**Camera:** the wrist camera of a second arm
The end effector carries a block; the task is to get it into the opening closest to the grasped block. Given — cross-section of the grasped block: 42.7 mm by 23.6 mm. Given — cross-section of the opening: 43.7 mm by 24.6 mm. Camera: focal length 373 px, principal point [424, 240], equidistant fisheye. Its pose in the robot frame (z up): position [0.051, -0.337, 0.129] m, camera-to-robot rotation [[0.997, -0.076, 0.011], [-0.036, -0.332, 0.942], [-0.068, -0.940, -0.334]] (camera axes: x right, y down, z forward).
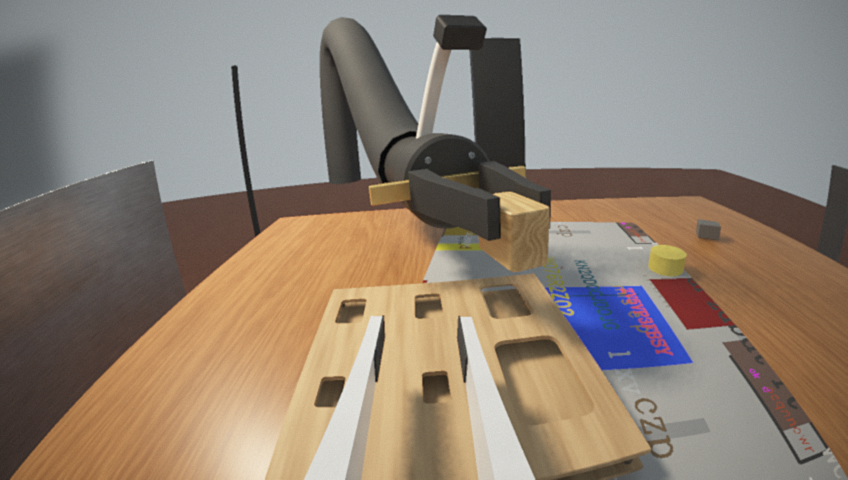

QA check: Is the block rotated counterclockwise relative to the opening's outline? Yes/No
Yes
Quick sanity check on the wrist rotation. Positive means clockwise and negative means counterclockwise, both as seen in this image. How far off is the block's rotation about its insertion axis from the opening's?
-15°
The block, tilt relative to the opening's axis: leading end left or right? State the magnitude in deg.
1 degree right
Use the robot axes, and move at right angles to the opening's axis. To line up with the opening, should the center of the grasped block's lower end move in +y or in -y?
+y
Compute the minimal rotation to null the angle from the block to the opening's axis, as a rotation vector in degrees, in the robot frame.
[0, 1, 0]
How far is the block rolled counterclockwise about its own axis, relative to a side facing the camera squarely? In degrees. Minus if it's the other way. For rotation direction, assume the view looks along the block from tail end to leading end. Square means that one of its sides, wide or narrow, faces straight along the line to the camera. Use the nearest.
30
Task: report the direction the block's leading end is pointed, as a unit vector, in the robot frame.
[0.01, 0.01, -1.00]
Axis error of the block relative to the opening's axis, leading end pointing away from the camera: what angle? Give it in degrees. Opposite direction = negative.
1
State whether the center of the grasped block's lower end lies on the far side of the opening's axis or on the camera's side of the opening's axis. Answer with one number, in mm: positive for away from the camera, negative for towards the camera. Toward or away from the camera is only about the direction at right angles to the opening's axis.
-14.6
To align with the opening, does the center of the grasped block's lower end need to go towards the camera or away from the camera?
away
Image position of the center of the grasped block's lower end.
[511, 254]
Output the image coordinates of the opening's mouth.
[504, 298]
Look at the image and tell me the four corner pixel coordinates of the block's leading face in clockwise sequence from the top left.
[477, 246], [510, 240], [549, 264], [512, 273]
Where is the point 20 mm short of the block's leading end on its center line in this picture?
[511, 220]
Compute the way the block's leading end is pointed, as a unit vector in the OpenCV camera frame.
[0.08, 0.94, 0.34]
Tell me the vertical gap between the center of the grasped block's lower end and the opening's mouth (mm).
35.8
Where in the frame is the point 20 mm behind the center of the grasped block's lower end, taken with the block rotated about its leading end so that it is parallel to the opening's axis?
[512, 220]
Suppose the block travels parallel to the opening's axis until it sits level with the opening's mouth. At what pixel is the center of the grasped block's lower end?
[510, 310]
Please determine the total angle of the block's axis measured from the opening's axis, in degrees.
1
